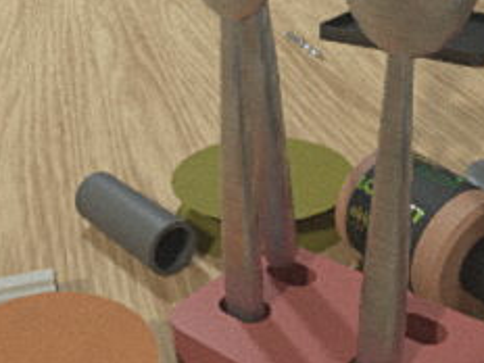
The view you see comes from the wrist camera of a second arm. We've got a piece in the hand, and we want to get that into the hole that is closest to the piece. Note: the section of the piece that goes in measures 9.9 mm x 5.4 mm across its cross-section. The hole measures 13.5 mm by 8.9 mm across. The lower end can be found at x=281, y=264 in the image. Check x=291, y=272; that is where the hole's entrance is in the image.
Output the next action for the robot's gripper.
Tilt the piece's top 5° right and 4° closer to the camera, pivoting on its lower end. Turn it 17° clockwise, as seen from its top. Shift the piece 3 mm right. Then slide it straight in.
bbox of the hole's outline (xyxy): [266, 259, 316, 286]
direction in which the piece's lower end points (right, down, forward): [0.08, 0.90, 0.43]
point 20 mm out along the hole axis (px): x=290, y=202
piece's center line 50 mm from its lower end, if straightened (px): x=277, y=69
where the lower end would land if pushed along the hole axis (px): x=281, y=271
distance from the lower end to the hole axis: 3 mm
